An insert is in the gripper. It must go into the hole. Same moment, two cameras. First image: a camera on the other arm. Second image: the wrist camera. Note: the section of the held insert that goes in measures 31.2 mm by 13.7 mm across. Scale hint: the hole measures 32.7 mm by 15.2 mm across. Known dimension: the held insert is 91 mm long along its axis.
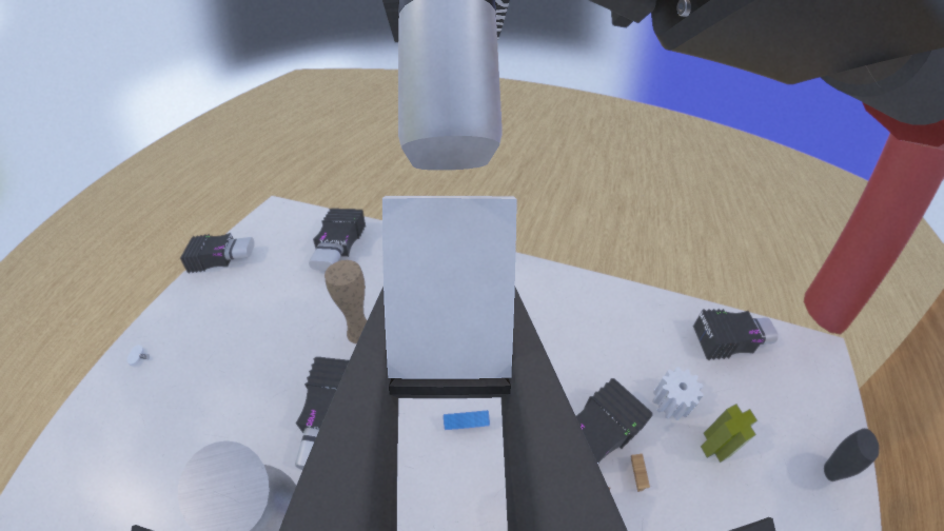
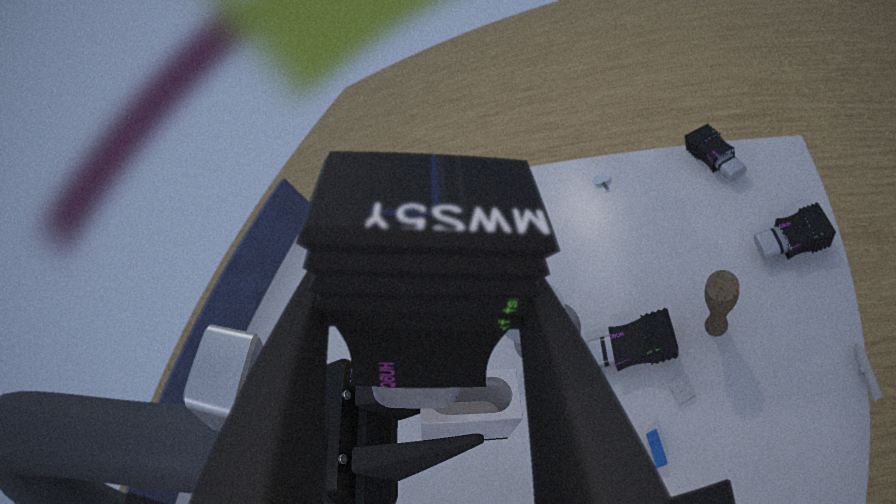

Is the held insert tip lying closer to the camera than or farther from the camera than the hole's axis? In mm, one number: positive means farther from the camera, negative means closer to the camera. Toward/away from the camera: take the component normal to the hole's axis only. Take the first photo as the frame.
-20.9
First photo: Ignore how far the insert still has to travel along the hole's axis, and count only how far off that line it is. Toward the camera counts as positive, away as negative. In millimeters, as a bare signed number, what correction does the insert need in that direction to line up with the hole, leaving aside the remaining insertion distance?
-20.9
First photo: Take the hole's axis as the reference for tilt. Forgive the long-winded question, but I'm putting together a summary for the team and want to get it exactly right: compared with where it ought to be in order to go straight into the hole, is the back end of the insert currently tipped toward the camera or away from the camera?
Away
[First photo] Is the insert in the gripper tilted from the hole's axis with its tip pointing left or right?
Right
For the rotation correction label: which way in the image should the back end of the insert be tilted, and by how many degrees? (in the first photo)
Right, 2°
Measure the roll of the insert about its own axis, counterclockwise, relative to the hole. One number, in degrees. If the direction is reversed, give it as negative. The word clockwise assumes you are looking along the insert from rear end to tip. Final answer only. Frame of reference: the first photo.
0
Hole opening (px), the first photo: (449, 197)
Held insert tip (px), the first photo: (450, 157)
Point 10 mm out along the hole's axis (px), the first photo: (449, 149)
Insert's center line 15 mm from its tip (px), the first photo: (448, 66)
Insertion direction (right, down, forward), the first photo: [-0.01, 0.99, 0.15]
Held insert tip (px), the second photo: (415, 392)
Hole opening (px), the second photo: (470, 395)
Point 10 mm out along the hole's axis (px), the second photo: (473, 386)
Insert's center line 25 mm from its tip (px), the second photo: (417, 361)
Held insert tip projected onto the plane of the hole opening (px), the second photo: (416, 397)
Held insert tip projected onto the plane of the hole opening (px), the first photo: (450, 195)
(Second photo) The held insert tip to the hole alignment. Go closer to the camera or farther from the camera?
Farther
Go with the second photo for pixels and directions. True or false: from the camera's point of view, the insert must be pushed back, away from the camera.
True
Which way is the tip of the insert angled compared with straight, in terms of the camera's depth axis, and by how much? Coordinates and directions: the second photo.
Toward the camera, 3°
